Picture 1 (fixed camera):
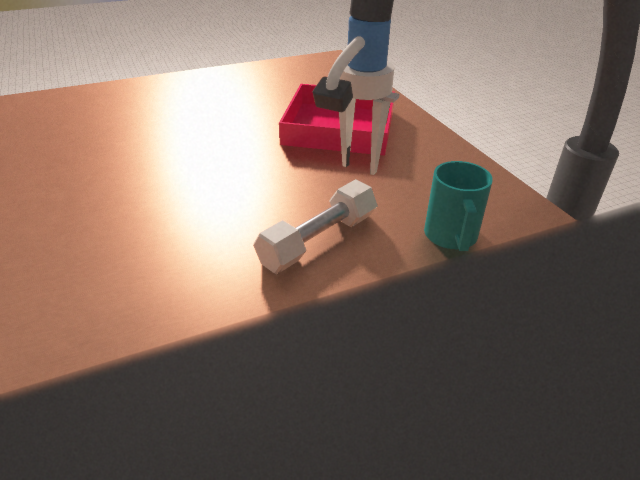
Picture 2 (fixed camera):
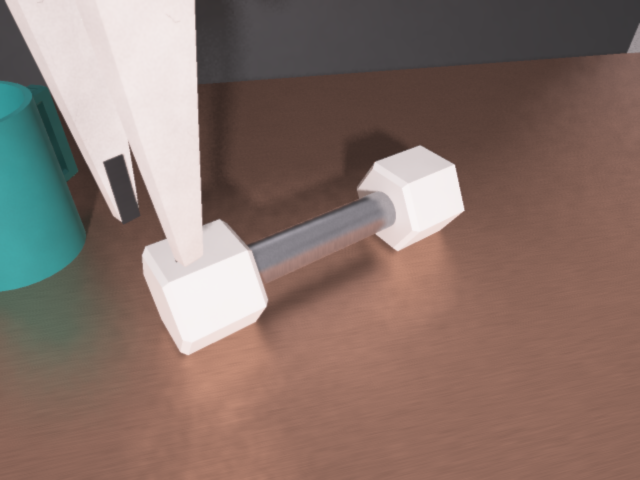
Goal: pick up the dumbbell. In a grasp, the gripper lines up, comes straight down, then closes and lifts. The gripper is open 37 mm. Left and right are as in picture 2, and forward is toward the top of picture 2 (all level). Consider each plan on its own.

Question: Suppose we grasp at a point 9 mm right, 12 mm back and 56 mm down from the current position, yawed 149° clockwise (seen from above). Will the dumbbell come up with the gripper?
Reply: No

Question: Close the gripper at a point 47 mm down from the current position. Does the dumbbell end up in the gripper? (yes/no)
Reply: no

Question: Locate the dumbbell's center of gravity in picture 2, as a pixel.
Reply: [318, 237]

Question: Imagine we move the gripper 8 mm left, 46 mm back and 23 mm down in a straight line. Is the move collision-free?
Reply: Yes.
